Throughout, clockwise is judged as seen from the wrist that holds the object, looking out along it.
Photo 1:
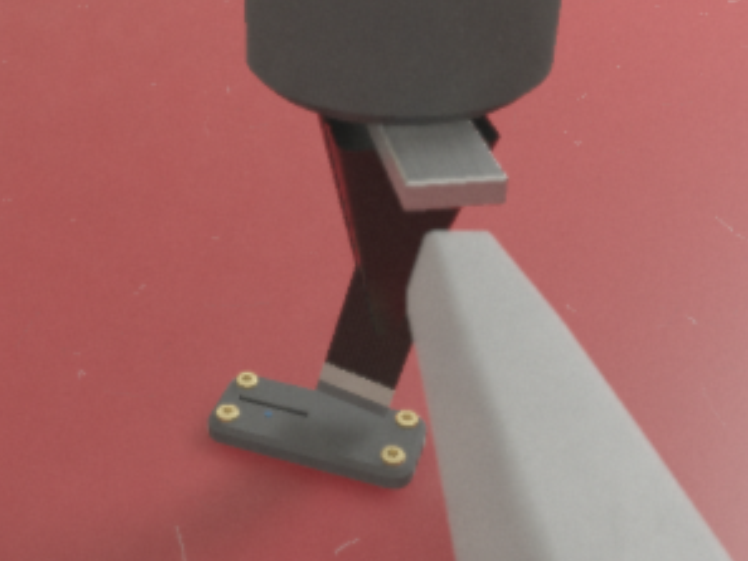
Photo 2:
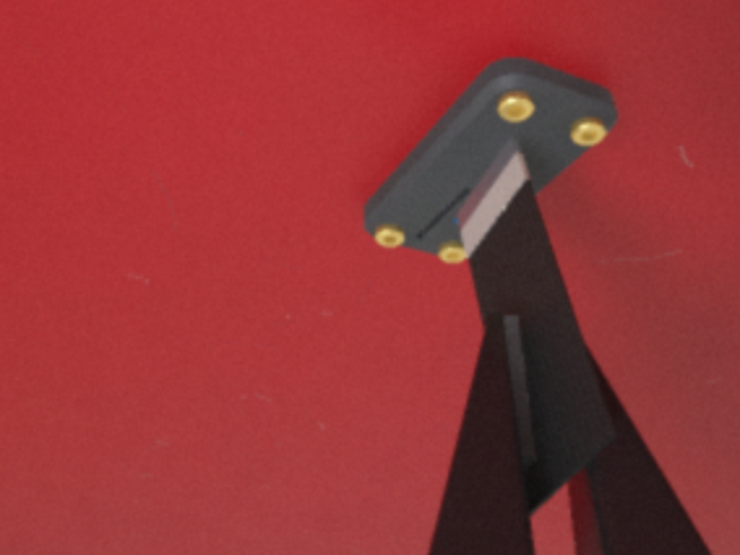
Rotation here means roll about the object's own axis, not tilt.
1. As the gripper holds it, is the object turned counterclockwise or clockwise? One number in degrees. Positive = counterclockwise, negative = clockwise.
-25
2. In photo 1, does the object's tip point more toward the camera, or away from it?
away
